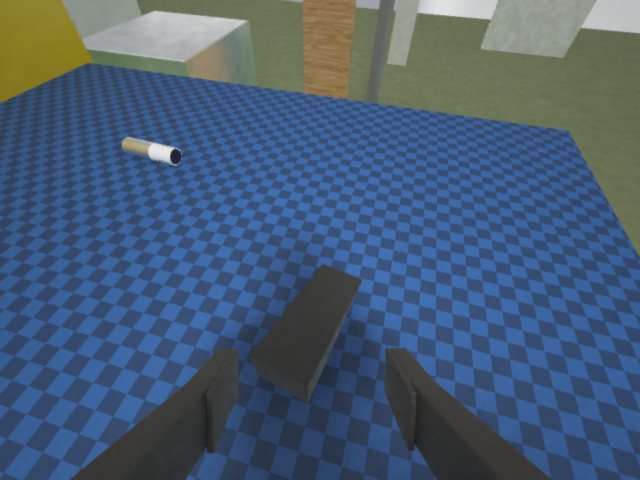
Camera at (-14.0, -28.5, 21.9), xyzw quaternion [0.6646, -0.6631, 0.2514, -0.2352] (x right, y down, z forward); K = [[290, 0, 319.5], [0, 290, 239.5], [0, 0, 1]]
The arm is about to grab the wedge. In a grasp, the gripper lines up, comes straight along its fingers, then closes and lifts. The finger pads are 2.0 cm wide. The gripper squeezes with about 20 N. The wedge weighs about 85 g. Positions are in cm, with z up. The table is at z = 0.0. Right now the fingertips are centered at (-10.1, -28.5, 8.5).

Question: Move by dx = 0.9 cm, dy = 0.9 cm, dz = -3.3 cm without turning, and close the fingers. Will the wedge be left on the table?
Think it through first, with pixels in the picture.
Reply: Open fingertips: (237, 371) and (355, 371)
Their height above the table: 5.3 cm
Way in: clear.
Between the pads: nothing. They close 0.5 cm short of it.
Answer: Yes

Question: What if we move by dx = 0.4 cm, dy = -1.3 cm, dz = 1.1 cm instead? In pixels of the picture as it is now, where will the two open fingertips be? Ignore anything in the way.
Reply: (266, 354) and (418, 353)

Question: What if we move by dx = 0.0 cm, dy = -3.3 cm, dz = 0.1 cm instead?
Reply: (314, 370) and (459, 369)
